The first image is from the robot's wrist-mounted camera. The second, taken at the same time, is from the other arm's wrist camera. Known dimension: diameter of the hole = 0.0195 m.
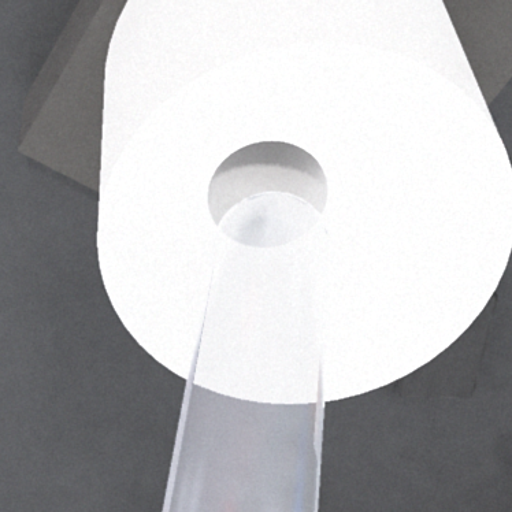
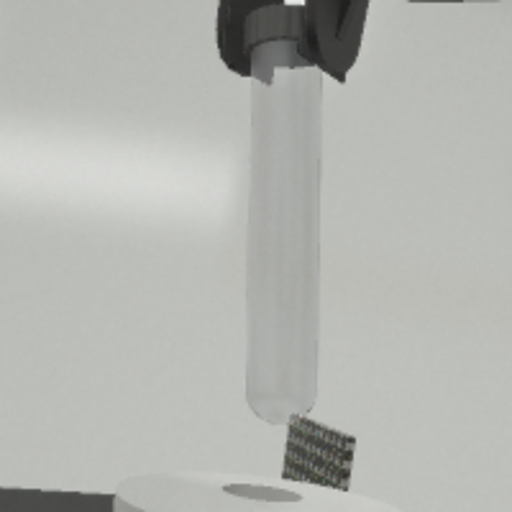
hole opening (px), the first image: [267, 195]
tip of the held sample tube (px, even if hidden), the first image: [275, 222]
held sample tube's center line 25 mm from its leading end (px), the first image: [263, 320]
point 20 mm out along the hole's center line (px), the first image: [277, 265]
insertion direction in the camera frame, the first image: [0.00, -0.68, 0.73]
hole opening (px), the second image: [262, 492]
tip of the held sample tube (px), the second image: [281, 424]
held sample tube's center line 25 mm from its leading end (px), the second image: [282, 320]
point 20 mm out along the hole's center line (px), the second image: [273, 409]
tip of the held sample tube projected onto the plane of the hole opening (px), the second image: [272, 490]
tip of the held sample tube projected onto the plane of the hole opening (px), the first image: [268, 167]
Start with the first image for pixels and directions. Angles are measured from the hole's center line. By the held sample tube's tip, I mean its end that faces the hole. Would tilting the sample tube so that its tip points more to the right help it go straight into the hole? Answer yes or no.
no
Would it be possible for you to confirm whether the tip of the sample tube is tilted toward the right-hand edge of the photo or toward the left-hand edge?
It is tilted toward the right-hand edge.
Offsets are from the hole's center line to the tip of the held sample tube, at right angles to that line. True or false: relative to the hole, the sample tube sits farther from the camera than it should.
False
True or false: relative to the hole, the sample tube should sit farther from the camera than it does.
True
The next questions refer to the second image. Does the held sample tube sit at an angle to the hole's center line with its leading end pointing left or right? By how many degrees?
7 deg right
